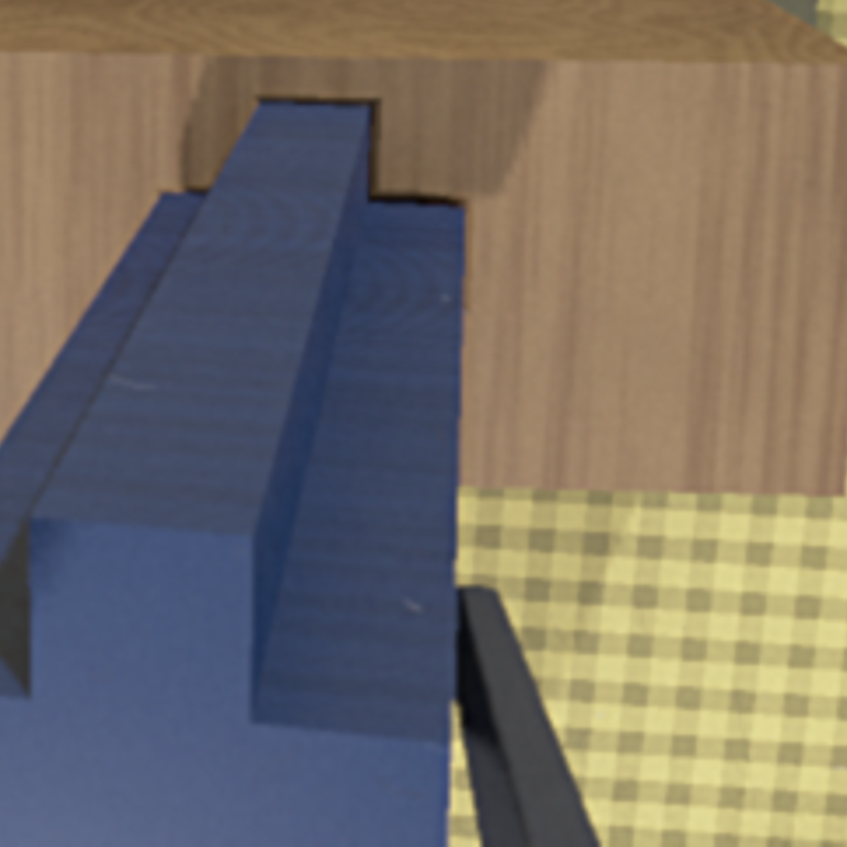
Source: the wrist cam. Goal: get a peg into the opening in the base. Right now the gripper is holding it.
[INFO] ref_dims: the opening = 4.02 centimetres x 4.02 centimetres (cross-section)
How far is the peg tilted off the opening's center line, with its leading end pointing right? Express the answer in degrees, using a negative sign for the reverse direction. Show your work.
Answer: Leading end at (311, 252)
50 mm back along its center line: (264, 405)
If it were straight, that would be at (326, 408)
The difference has a component of 61.6 px left
At about 9.92 px/mm, that's 61.6 / 9.92 = 6.2 mm
Its back end leans asin(6.2 / 50) = 7° that way, so its leading end points right
Final answer: 7
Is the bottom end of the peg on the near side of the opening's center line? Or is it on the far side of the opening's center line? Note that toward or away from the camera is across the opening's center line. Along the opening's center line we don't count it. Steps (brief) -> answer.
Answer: Leading end at (311, 252), opening at (313, 250)
Gap along the axis ≈ 6.1 mm
Pushed straight in, it lands at (309, 238)
Its miss has a component of 13.2 px to the near side
Scale that way ≈ 7.23 px/mm
Offset = 13.2 / 7.23 = 1.8 mm
Final answer: near side
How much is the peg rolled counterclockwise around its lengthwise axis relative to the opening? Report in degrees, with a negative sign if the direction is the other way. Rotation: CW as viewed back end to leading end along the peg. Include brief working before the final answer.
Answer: Across its leading end, its midline runs from (162, 243) to (464, 261)
Matched to the opening, that would run from (162, 243) to (464, 261)
So it's rolled about 0°
Final answer: 0
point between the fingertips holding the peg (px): (174, 625)
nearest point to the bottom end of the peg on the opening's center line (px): (315, 265)
